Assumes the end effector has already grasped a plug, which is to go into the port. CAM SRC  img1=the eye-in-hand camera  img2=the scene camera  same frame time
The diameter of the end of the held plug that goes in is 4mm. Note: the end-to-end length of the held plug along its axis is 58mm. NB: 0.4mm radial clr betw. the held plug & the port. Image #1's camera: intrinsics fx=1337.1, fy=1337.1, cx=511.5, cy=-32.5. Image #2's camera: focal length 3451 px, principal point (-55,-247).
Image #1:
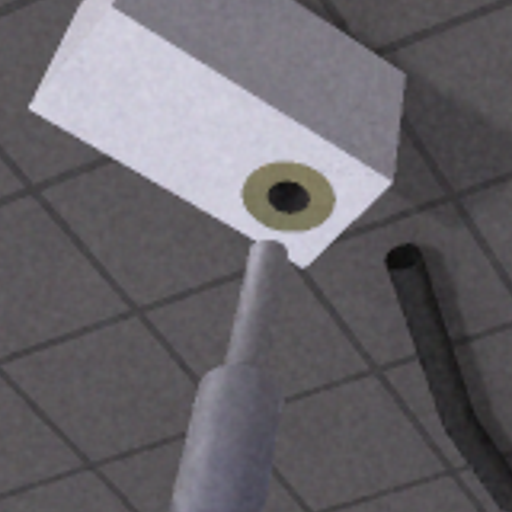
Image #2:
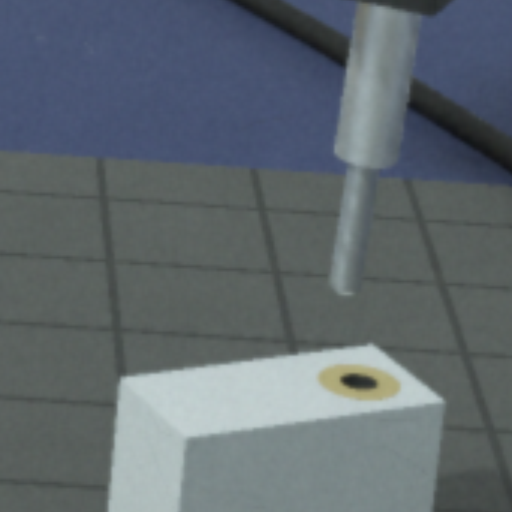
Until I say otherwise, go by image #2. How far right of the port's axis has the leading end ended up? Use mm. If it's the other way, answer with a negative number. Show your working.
Leading end at (344,290), port at (358,382)
Gap along the axis ≈ 11.5 mm
Pushed straight in, it lands at (335,376)
Its miss has a component of 24.3 px left
Scale that way ≈ 8.13 px/mm
Offset = 24.3 / 8.13 = 3.0 mm
=> -3.0
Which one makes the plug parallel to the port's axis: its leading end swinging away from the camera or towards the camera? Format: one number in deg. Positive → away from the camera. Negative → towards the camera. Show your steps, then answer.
If it were straight, the plug would be seen about 67° from end-on
It's seen about 67° from end-on
Its rear end leans 67 - 67 = 0°
=> 0
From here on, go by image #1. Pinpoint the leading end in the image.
(270,248)
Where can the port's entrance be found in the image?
(288,197)
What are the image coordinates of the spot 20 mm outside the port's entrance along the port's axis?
(260,331)
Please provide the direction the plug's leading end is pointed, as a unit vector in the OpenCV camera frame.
[0.00, -0.56, 0.83]
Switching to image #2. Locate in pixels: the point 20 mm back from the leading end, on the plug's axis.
(368,140)
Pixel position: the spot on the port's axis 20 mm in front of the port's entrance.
(375,232)
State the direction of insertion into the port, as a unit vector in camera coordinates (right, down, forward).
[-0.07, 0.97, 0.25]
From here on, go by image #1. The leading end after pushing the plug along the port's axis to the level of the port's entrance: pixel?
(286,175)
